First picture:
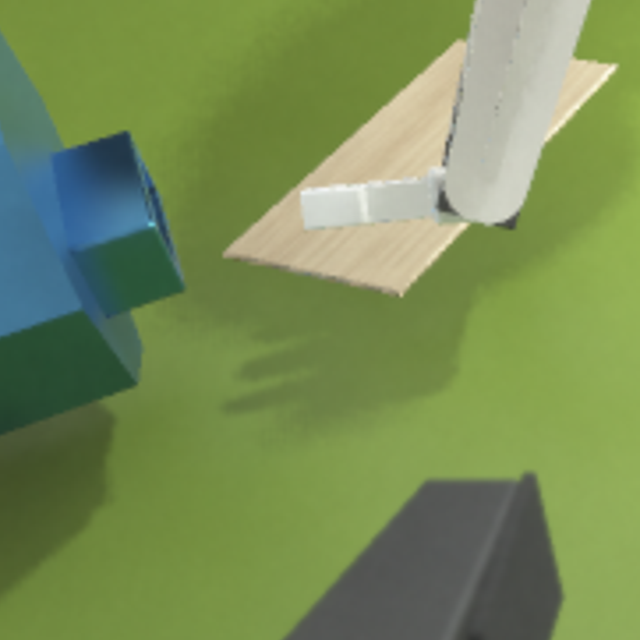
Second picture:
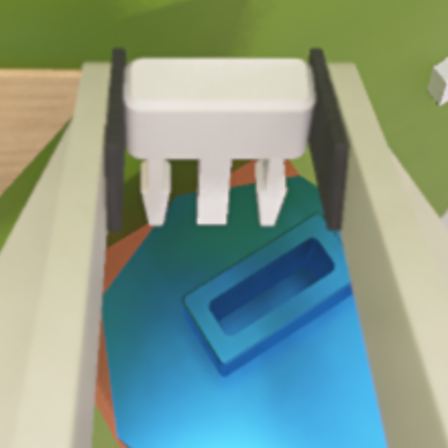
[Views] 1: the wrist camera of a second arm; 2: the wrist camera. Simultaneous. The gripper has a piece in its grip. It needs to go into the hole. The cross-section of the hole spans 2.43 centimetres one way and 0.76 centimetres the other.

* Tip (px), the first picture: [305, 209]
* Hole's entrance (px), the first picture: [157, 208]
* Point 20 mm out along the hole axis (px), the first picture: [278, 168]
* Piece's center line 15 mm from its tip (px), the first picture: [394, 200]
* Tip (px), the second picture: [211, 208]
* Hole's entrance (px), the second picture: [272, 286]
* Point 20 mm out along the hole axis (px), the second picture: [276, 256]
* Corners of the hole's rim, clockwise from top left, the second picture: [205, 303], [314, 234], [338, 268], [228, 339]
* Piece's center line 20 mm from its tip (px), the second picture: [215, 140]
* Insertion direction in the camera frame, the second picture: [0.06, 0.46, 0.89]
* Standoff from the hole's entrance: 21.5 mm
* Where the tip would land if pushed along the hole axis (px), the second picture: [213, 243]
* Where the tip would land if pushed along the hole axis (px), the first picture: [181, 251]
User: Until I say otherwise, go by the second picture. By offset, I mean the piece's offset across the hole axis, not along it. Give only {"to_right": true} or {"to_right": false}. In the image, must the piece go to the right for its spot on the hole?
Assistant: {"to_right": true}
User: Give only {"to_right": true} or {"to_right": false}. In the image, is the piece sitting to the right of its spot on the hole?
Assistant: {"to_right": false}
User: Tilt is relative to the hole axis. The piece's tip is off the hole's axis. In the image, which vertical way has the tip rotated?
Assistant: Down
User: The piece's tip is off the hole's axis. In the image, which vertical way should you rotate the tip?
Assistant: Up
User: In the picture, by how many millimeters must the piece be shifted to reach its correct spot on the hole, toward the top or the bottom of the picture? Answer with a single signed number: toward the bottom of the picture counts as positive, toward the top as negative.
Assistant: +8.1 mm
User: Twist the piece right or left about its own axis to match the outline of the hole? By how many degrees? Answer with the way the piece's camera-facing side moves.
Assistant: 31 deg right
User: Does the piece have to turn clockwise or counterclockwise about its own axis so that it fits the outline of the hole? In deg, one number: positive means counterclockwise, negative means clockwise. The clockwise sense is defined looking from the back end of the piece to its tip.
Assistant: 31
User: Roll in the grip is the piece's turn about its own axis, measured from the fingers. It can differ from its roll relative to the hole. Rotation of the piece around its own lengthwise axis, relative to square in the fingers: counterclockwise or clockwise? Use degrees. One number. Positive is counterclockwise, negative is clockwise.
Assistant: 0
